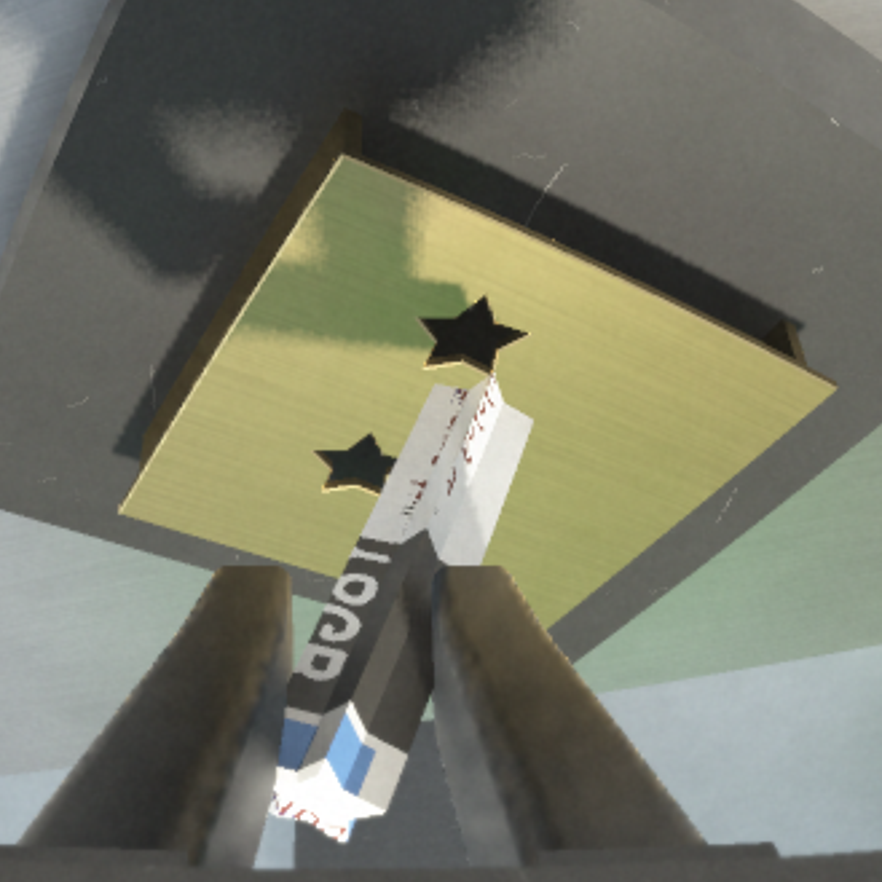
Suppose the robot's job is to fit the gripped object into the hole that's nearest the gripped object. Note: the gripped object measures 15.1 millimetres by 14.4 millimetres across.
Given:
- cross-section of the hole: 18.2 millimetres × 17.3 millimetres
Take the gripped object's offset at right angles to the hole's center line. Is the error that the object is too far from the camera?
No
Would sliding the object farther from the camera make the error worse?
No
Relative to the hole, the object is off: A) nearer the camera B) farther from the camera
A
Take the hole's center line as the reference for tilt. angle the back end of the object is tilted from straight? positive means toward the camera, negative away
+13°
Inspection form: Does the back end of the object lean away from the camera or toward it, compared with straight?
The back end leans 13° toward the camera.
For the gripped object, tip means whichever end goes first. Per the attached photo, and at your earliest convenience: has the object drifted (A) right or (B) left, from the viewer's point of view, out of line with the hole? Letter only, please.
A
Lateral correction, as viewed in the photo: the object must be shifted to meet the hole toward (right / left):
Left
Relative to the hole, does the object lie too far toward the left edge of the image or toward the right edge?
It lies too far toward the right edge.
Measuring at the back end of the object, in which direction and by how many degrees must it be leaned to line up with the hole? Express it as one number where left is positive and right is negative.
-17°
